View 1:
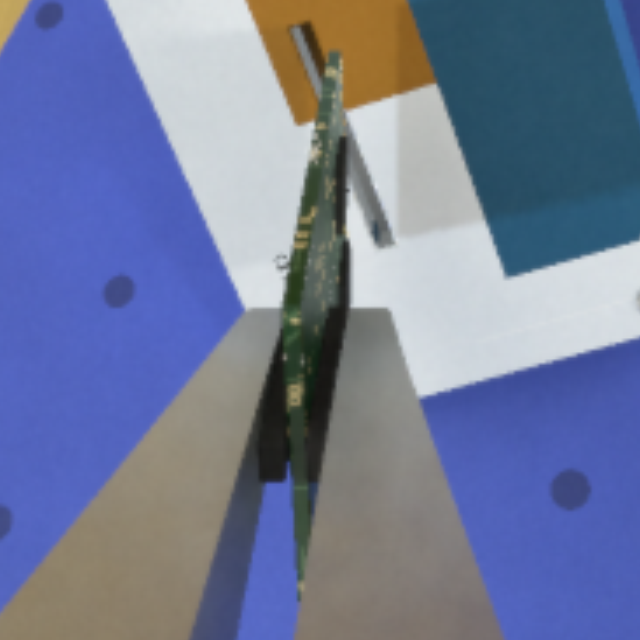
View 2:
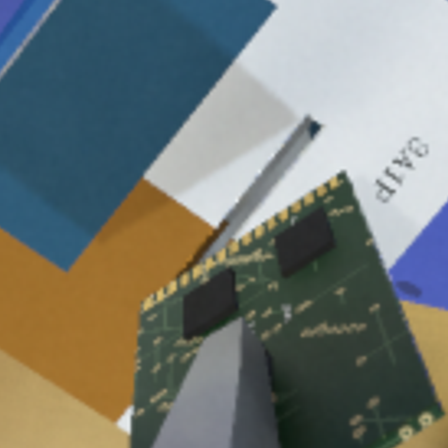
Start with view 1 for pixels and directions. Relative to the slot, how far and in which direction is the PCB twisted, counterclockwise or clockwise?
It's twisted 18.7° clockwise.
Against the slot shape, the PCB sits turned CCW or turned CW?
CW
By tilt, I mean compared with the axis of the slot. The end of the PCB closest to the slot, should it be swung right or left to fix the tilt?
It should be swung right.
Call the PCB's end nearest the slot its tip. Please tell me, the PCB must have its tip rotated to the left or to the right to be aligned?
To the right.
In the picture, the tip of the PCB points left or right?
left
